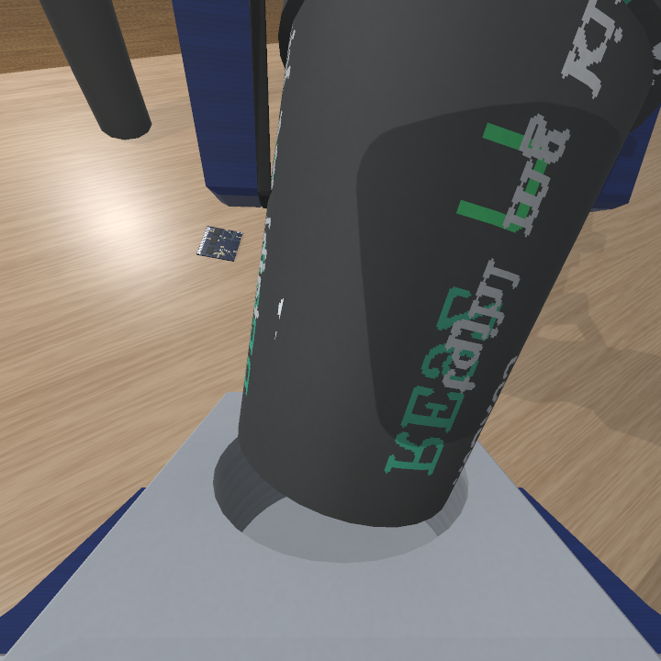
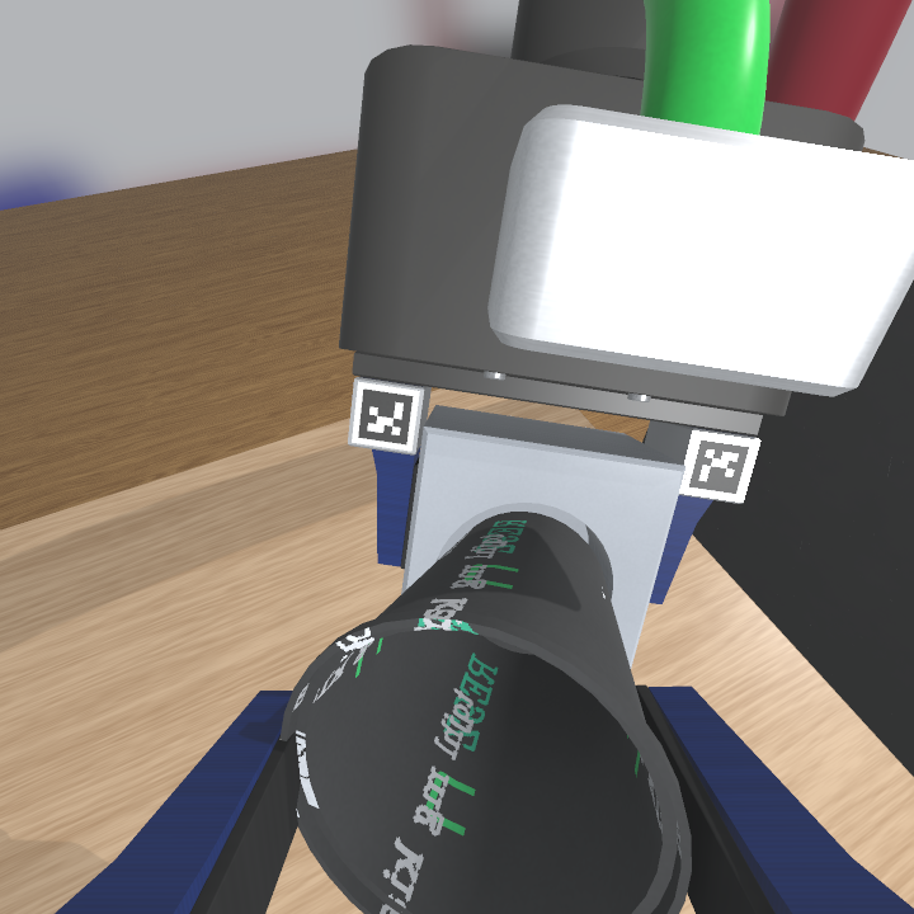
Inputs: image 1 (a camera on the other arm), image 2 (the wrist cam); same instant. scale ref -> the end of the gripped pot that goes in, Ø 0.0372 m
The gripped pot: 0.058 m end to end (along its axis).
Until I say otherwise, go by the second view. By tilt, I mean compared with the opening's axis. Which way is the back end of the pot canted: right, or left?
It's canted left.
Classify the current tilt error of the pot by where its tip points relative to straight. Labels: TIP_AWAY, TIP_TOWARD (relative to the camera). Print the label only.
TIP_AWAY
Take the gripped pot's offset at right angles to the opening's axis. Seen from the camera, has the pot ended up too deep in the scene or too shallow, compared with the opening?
Too shallow
